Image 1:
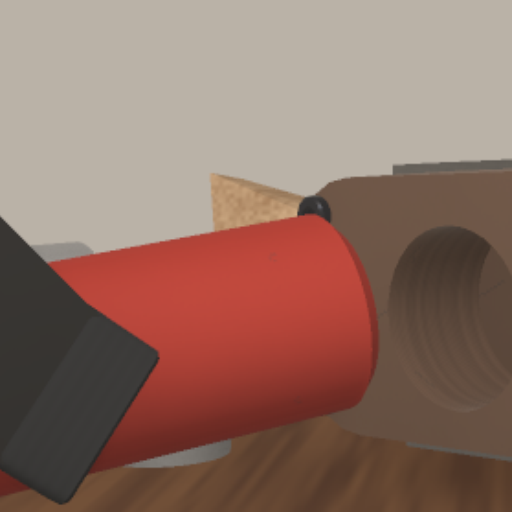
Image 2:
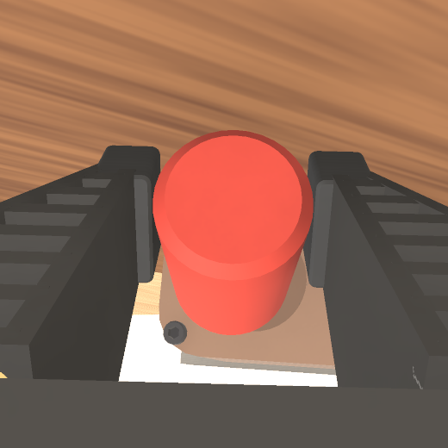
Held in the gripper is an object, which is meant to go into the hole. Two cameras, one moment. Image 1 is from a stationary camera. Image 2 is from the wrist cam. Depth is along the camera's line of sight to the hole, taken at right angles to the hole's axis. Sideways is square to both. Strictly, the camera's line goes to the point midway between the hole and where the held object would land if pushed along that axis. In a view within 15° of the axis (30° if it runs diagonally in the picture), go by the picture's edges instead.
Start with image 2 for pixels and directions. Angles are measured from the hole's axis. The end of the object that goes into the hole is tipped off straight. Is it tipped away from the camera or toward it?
away
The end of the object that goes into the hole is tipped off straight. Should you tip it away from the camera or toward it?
toward
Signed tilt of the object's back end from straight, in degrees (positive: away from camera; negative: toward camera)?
-12°
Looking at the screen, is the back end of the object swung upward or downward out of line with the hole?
upward
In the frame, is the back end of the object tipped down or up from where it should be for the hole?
up
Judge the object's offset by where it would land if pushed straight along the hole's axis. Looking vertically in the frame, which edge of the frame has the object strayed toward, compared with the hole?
The bottom edge
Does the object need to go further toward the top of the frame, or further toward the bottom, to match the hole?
Further toward the top
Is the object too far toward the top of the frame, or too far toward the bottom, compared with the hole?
Too far toward the bottom
